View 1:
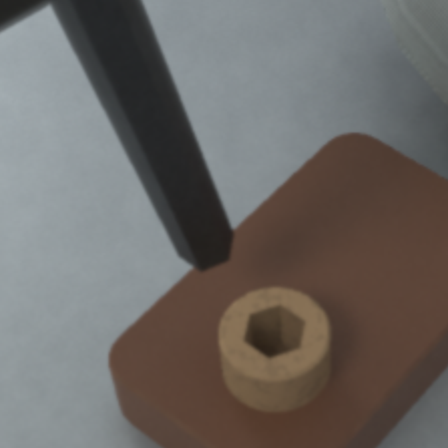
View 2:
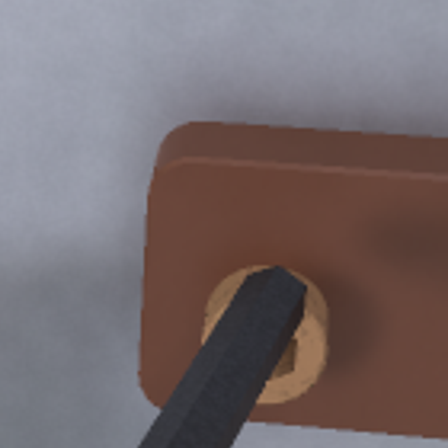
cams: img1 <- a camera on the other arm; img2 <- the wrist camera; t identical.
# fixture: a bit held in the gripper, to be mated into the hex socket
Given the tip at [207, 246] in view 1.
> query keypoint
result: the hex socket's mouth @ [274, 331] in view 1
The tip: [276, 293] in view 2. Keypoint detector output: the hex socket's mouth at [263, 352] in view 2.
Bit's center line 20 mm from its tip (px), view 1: [171, 168]
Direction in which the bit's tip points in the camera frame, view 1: [0.12, 0.37, 0.92]
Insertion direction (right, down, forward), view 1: [0.00, 0.56, 0.83]
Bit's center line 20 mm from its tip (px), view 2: [222, 385]
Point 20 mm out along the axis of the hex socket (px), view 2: [255, 443]
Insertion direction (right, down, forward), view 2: [0.17, -0.50, 0.85]
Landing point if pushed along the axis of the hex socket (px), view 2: [279, 263]
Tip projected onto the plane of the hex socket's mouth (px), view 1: [211, 281]
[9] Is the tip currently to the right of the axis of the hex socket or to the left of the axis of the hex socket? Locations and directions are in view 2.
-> Right
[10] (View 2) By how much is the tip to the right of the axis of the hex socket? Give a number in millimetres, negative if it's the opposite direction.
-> +0.9
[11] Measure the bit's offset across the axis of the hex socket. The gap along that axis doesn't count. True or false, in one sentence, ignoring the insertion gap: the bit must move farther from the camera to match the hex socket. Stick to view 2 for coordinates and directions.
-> True, it must move farther from the camera.
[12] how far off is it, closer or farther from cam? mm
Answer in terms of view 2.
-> closer, 11.6 mm
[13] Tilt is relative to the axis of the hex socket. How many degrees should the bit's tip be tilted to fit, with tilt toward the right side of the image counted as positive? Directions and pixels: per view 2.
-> -13°
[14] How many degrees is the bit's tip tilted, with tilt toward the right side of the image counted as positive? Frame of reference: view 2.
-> 13°
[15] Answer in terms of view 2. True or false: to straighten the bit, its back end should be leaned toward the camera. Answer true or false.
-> true
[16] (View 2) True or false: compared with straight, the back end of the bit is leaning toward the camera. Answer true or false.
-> false
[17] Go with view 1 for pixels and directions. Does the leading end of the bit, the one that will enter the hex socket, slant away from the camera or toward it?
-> away
